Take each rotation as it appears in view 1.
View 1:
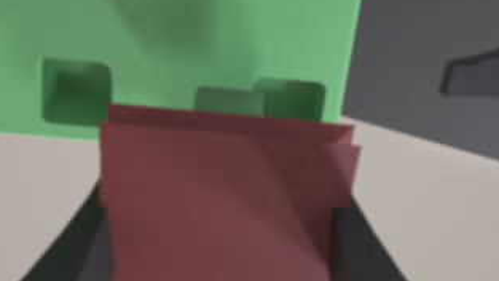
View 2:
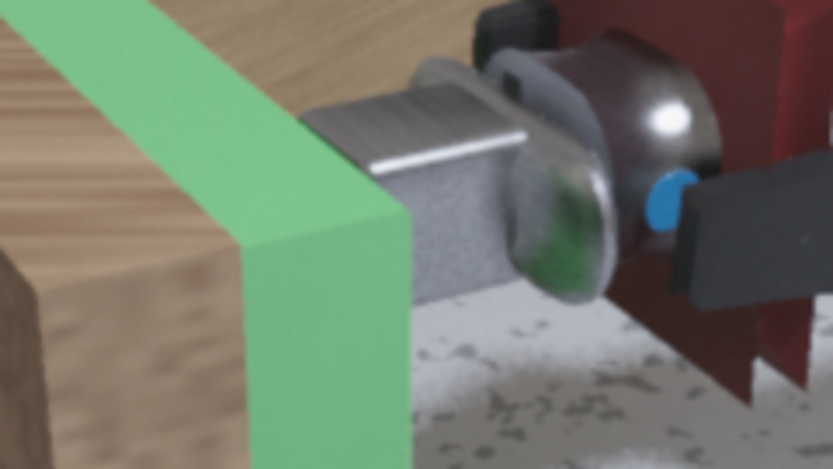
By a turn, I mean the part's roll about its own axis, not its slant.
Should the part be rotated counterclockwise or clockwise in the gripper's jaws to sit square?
counterclockwise
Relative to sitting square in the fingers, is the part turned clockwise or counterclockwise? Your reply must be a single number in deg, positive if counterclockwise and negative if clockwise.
-6
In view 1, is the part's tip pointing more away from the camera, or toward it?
away
